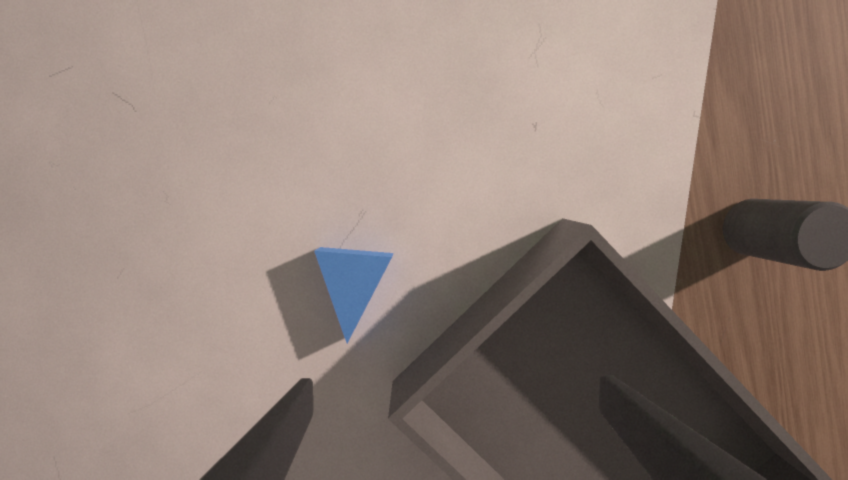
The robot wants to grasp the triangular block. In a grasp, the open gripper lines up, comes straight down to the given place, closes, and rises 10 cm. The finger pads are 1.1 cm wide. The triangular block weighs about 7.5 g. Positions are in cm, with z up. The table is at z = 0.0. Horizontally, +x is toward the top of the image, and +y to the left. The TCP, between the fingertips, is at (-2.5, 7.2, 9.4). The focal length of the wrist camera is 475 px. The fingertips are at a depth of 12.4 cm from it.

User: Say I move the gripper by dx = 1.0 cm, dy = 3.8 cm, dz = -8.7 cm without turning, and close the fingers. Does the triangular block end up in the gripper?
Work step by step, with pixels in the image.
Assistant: Open fingertips: (269, 287) and (440, 285)
Their height above the table: 0.7 cm
Way in: clear.
The fingers overlap it by 0.5 cm from their tips.
Width at the pads: 2.4 cm
Once gripped, the pads press on it about 25° from head-on.
Weight: about 7.5 g
Center of mass: (353, 281), 0.2 cm horizontally from the middle of where it's gripped
The pads can hold that.
Answer: Yes.
